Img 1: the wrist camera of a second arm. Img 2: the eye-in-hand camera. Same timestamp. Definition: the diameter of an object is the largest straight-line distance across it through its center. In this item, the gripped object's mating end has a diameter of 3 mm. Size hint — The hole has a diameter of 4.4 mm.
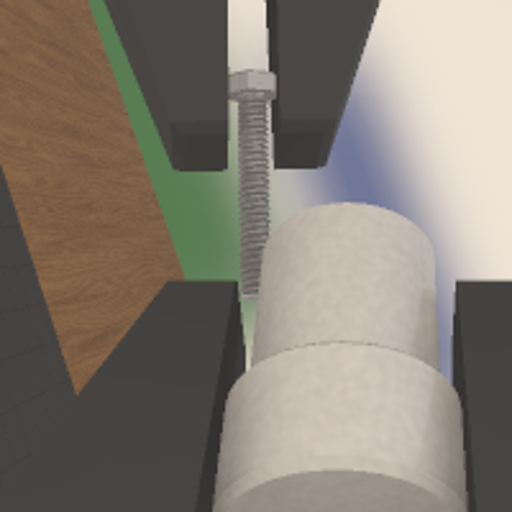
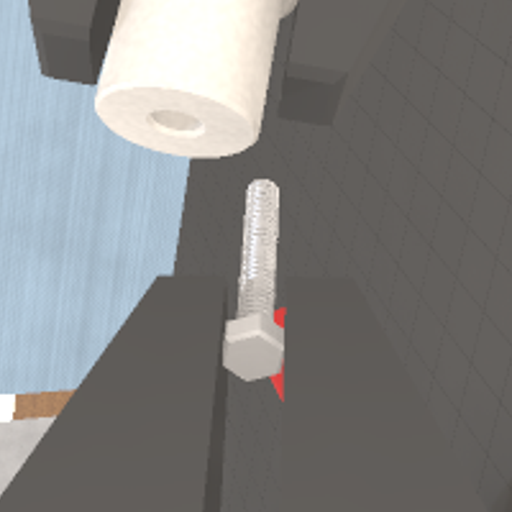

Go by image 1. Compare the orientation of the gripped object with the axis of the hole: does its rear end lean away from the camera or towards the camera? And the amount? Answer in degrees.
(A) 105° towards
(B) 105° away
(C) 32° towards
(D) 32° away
C
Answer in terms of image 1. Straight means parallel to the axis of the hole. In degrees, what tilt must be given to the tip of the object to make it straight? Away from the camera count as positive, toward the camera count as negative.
-32°
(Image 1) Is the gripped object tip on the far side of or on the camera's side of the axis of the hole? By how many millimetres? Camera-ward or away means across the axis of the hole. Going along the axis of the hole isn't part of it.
far side, 8.3 mm
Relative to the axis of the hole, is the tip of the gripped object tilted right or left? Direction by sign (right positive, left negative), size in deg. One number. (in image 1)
6
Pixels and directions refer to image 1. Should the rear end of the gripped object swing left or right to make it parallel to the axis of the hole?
right
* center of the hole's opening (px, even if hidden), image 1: [348, 258]
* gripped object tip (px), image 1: [255, 298]
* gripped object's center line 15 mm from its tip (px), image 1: [253, 136]
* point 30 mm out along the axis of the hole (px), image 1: [355, 36]
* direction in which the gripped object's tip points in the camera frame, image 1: [0.06, 0.94, -0.35]
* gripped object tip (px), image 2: [263, 190]
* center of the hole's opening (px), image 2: [175, 124]
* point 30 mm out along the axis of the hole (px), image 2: [93, 495]
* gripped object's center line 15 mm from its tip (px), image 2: [256, 303]
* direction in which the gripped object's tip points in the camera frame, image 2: [0.00, -0.43, 0.90]
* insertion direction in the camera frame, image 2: [0.14, -0.83, 0.54]
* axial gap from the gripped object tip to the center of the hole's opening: 1.7 mm
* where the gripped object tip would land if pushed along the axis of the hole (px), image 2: [265, 173]
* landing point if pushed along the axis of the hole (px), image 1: [254, 314]
